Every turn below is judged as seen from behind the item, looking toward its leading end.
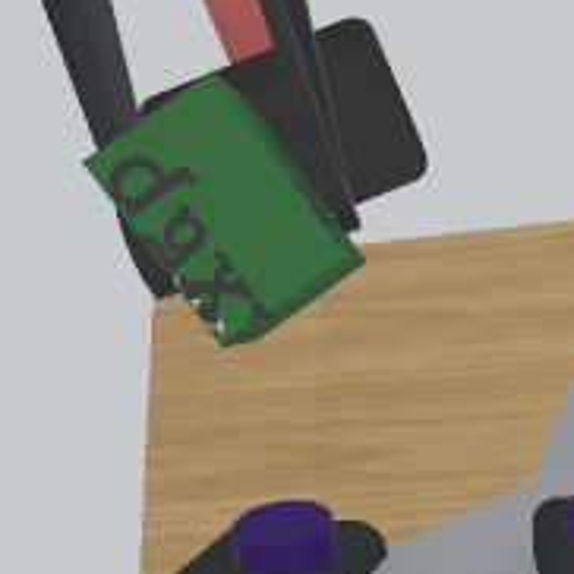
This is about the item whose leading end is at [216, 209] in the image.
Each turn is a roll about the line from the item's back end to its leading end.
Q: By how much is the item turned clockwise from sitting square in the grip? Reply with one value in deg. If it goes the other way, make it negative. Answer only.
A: +15.8
